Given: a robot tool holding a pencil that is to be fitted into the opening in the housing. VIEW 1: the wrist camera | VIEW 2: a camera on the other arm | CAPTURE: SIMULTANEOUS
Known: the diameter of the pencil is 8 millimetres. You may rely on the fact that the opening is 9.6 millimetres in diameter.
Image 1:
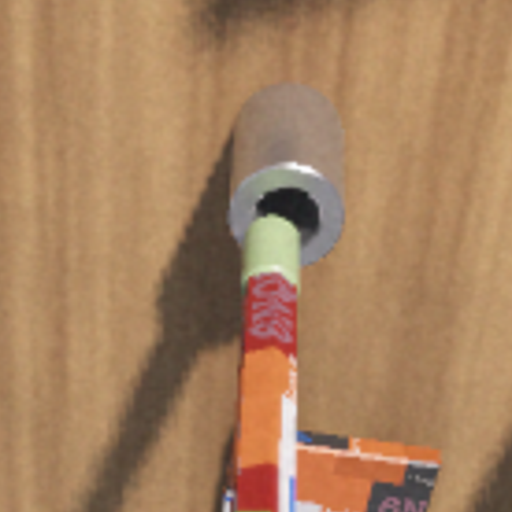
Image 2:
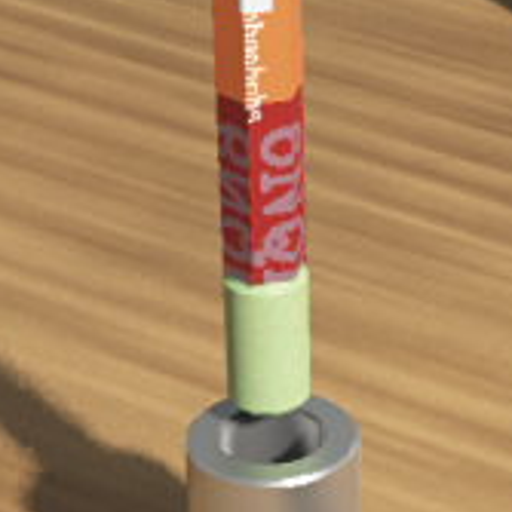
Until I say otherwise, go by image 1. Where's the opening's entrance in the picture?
(286, 219)
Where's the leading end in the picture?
(271, 237)
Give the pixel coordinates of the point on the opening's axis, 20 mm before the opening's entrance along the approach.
(285, 295)
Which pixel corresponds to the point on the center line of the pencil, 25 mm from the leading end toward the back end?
(268, 336)
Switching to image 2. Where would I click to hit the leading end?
(269, 399)
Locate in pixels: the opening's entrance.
(272, 434)
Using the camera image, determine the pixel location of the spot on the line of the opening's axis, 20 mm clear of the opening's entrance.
(266, 252)
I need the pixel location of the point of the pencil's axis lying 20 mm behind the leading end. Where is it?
(263, 217)
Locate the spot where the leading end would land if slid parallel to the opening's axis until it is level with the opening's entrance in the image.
(269, 419)
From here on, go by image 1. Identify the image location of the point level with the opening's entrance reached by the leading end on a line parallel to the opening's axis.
(271, 229)
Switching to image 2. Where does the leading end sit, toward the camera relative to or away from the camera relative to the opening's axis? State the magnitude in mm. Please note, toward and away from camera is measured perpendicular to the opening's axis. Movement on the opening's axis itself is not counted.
Away, 2.6 mm
